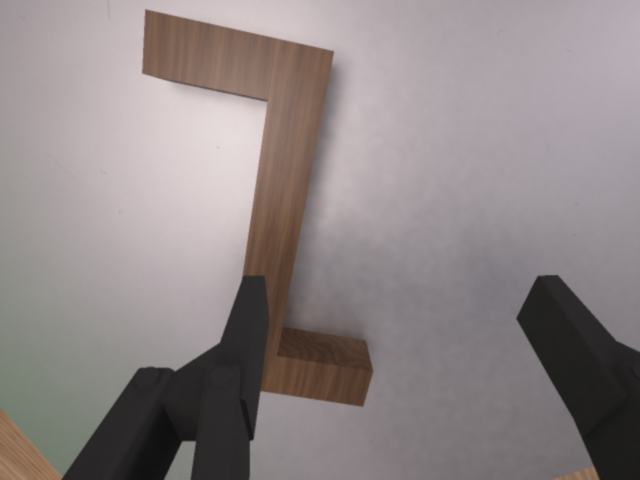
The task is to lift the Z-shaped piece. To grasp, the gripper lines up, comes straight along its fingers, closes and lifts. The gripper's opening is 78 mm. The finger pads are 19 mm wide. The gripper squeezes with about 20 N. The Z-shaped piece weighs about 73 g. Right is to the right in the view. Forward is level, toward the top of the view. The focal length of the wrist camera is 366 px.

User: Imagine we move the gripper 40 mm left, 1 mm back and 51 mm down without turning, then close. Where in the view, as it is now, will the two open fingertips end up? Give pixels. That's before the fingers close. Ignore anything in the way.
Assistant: [188, 246] and [368, 246]

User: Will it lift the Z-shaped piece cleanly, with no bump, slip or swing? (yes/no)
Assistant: yes

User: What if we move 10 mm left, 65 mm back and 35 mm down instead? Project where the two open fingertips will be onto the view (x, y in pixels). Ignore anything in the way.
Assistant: [262, 394] and [436, 393]
